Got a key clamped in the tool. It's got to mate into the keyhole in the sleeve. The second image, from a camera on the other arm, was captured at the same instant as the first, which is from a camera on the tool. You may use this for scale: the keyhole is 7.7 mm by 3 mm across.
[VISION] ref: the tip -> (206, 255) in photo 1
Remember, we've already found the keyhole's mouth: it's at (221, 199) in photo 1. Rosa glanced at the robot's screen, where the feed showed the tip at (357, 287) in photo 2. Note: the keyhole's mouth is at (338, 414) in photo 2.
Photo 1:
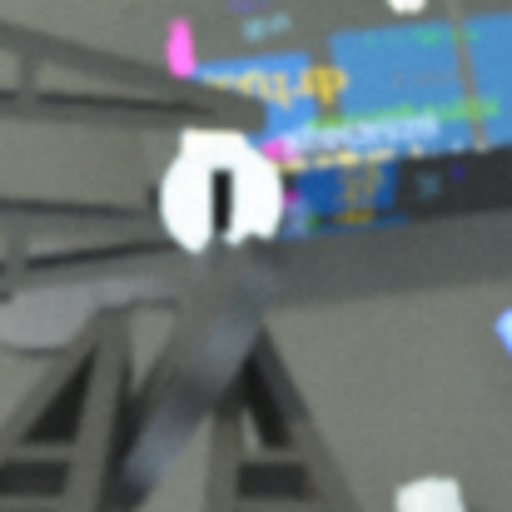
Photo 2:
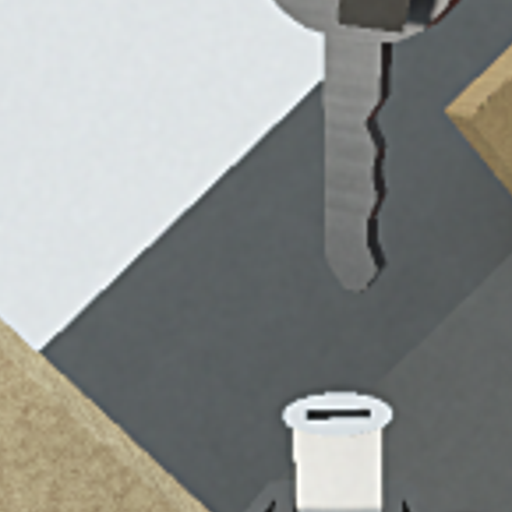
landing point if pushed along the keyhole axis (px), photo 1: (200, 221)
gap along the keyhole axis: 16.6 mm
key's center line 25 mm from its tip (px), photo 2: (357, 67)
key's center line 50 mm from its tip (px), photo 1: (182, 403)

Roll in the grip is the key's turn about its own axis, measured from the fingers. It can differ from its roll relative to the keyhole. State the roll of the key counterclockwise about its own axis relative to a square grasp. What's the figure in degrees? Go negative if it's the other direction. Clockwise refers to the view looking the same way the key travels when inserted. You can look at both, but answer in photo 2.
-32

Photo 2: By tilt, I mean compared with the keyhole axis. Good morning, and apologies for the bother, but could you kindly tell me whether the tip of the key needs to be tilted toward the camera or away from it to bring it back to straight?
Toward

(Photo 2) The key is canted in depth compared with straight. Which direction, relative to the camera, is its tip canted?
Away from the camera
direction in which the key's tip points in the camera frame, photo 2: [-0.02, 0.87, 0.48]

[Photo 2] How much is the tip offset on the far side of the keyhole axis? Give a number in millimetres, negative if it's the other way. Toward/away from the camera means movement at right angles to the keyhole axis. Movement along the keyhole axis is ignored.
-2.3

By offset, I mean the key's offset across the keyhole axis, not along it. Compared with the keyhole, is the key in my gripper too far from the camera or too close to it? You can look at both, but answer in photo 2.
It's too close to the camera.
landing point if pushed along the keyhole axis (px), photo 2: (359, 421)
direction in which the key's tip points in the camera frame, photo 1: [-0.01, -0.24, 0.97]

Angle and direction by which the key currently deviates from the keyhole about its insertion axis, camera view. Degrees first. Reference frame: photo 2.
32° clockwise
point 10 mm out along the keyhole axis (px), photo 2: (336, 335)
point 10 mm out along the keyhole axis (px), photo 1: (226, 218)
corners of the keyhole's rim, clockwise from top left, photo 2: (305, 410), (369, 408), (371, 418), (305, 420)
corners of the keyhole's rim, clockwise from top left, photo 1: (208, 165), (235, 165), (234, 233), (207, 233)

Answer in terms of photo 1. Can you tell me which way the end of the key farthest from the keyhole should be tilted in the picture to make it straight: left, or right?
Right

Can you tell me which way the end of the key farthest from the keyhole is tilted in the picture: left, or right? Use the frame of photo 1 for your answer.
Left
